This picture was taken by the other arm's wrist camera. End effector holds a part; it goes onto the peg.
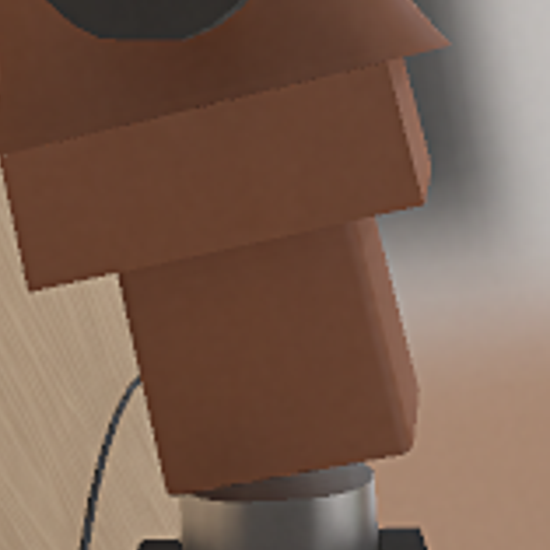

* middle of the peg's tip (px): (276, 476)
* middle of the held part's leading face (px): (300, 441)
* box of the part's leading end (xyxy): [163, 390, 420, 500]
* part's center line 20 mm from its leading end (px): (251, 239)
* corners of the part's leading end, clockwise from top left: (206, 431), (420, 390), (413, 454), (163, 500)
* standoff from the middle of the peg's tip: 3 mm
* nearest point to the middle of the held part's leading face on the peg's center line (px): (274, 443)
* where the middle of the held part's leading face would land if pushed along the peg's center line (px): (302, 475)
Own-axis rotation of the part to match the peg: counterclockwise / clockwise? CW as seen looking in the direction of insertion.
counterclockwise
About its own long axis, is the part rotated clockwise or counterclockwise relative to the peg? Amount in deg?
11° clockwise
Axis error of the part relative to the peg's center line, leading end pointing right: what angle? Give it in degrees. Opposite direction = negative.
11
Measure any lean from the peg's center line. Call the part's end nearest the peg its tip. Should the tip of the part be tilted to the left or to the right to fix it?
The tip should be tilted to the left.
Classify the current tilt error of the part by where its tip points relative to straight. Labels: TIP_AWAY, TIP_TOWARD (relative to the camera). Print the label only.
TIP_AWAY
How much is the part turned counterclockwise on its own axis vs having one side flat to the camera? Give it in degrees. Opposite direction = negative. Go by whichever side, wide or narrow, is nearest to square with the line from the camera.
-12
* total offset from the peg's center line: 3 mm
